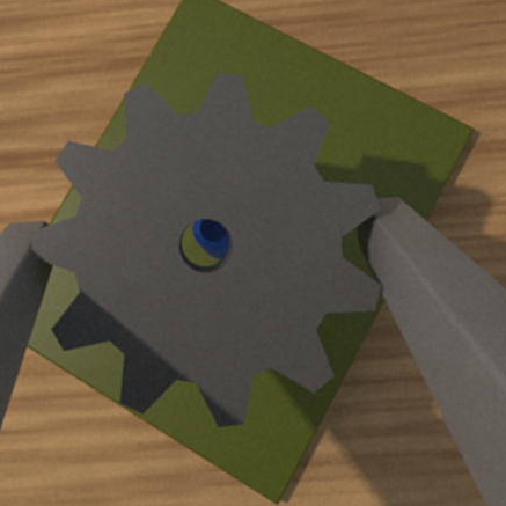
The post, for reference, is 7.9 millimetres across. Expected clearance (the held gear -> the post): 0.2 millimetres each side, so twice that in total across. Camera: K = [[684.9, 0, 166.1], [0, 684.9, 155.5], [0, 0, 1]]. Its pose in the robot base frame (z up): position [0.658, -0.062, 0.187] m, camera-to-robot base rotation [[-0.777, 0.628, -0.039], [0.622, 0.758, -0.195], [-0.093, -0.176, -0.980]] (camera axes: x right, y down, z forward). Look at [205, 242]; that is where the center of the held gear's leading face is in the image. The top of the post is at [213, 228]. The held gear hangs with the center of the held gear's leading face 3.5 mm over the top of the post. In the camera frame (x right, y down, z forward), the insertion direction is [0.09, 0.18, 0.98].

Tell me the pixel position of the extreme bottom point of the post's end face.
[213, 241]
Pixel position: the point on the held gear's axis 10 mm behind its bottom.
[205, 244]
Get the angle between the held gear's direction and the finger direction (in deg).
24
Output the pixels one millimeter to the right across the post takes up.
5.5
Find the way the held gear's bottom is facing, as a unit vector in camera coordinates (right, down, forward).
[0.05, 0.09, 0.99]
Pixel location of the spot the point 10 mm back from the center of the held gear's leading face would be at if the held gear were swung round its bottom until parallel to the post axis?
[203, 239]
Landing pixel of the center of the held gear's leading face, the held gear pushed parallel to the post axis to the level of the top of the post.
[206, 243]
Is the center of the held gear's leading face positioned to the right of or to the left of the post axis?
Left
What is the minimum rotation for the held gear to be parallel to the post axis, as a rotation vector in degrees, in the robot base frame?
[5, -1, 0]
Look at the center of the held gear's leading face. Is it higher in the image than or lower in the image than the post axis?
Lower
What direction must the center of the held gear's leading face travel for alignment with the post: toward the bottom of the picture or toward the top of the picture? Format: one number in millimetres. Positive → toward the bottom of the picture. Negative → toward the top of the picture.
-2.7
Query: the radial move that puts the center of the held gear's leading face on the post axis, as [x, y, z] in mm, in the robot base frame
[-2.8, -1.3, 0.0]
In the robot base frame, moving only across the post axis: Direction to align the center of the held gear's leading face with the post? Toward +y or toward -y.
-y
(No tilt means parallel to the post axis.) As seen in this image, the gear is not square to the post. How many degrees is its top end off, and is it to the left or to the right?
2 degrees, to the right
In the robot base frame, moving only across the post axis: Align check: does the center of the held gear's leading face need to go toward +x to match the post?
No
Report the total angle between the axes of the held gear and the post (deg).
5
